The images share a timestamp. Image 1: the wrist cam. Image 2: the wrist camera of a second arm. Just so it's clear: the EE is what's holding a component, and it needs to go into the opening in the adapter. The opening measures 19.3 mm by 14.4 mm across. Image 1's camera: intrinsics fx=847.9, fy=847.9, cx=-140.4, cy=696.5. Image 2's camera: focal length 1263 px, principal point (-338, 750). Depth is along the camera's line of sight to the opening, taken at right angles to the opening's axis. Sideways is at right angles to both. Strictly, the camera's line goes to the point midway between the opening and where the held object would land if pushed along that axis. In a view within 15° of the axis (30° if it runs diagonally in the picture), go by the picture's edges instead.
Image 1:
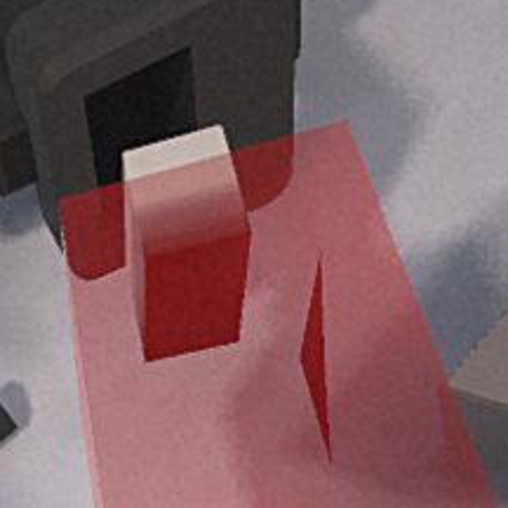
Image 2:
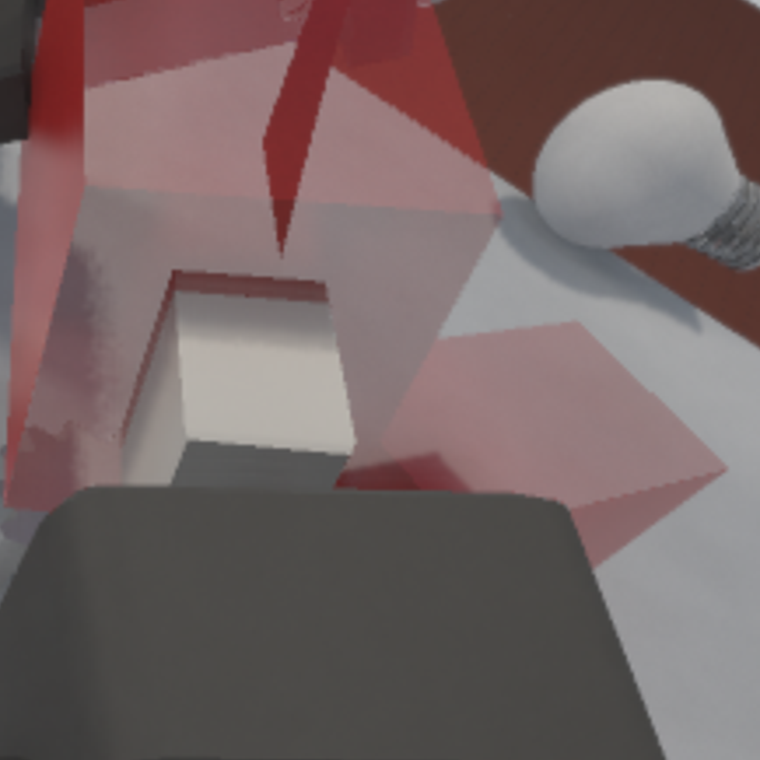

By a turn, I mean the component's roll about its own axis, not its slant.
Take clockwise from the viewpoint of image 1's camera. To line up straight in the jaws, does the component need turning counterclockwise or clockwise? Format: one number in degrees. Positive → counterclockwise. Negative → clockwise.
-17
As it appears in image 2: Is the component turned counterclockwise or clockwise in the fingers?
Clockwise
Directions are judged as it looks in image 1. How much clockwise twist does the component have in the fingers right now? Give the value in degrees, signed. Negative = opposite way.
-17
